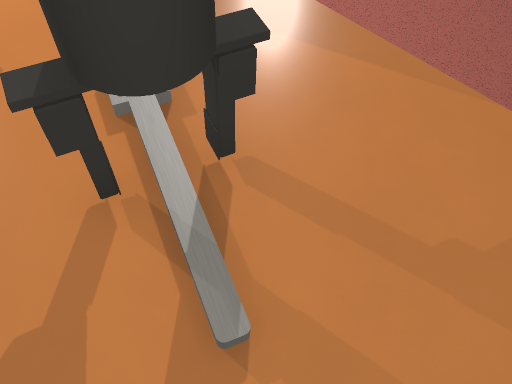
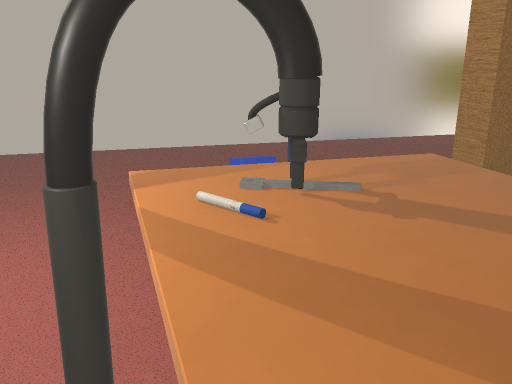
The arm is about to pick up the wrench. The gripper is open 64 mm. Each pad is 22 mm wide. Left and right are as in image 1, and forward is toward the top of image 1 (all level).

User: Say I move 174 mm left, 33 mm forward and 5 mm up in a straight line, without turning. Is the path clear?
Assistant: No.
